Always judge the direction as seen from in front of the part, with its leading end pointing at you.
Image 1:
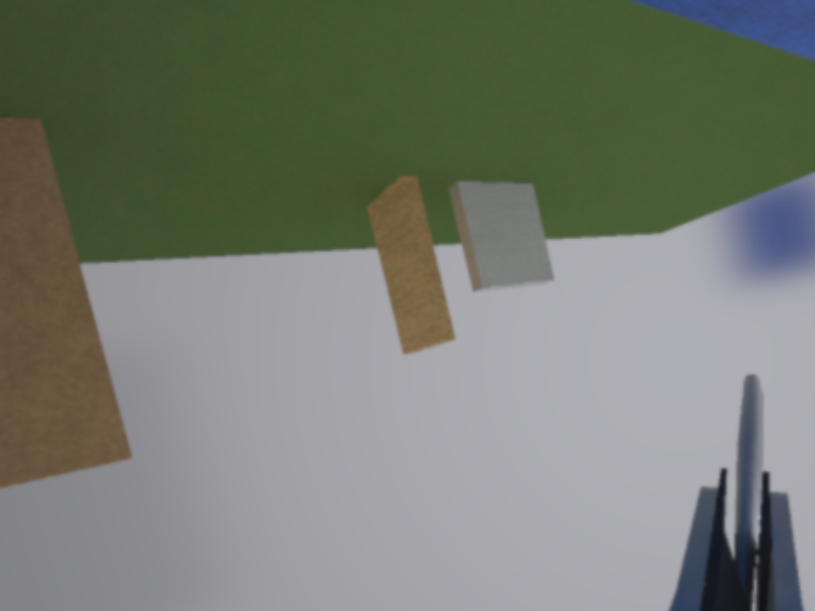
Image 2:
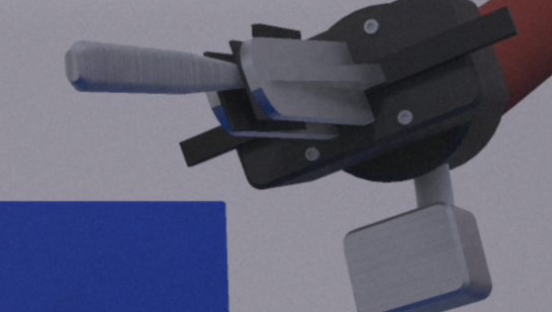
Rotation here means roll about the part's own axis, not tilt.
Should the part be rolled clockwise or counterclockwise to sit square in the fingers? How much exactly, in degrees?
counterclockwise, 17.6°

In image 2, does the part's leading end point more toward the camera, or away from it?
toward

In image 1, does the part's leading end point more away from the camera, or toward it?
away

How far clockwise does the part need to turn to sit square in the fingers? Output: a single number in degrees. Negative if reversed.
-17.6
